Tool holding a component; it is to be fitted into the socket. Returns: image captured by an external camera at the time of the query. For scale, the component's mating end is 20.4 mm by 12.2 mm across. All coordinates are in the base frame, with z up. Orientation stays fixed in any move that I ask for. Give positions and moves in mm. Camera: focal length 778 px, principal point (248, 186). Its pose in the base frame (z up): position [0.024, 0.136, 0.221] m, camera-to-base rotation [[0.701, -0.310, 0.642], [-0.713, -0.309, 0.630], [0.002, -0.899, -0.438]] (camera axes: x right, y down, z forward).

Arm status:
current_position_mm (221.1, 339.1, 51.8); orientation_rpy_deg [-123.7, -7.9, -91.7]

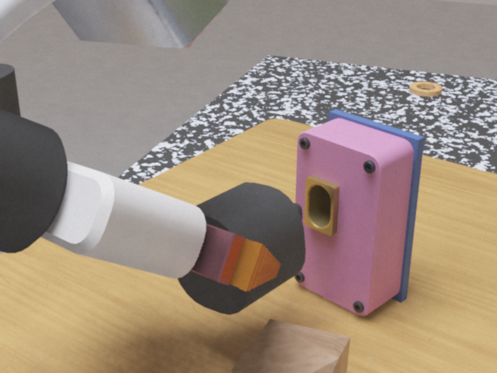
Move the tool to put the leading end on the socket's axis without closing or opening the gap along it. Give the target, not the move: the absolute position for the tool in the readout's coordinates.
(221.1, 336.1, 51.5)
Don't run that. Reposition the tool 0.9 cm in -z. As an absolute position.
(221.1, 339.1, 42.8)
